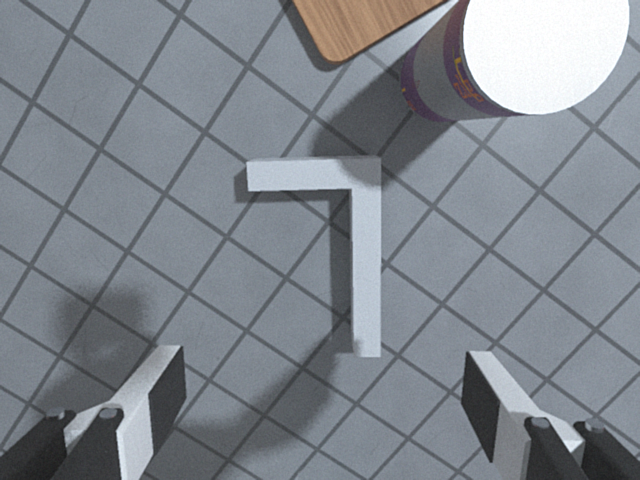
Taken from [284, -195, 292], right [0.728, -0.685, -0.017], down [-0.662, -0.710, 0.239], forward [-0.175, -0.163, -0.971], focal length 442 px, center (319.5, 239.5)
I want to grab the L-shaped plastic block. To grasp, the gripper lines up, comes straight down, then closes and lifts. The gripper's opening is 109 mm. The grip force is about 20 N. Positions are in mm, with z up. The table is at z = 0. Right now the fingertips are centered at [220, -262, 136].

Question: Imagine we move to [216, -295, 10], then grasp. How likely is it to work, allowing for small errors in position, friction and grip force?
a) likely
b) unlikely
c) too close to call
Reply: a

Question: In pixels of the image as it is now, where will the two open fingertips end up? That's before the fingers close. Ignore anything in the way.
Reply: [275, 310] and [434, 313]

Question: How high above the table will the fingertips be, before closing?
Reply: 10 mm

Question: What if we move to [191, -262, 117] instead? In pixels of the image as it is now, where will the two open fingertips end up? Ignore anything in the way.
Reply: [155, 389] and [399, 394]

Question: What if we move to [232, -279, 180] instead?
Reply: [211, 463] and [578, 471]
